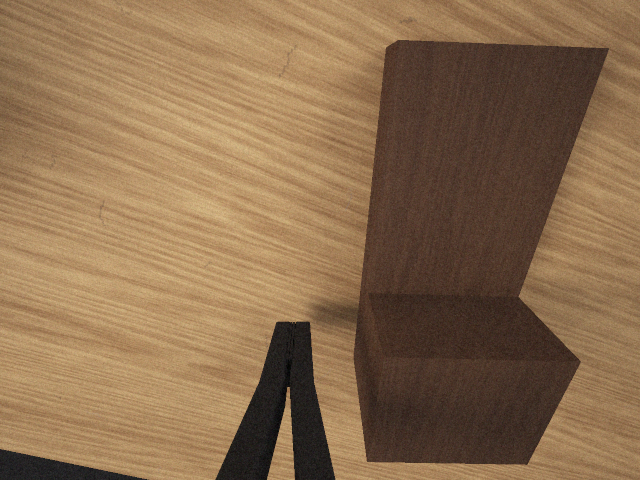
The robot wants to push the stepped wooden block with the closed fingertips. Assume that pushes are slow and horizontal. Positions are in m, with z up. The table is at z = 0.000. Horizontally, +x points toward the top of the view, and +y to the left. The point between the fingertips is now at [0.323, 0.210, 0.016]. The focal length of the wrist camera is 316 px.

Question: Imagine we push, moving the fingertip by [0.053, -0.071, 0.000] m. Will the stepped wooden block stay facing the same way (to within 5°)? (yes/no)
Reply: no
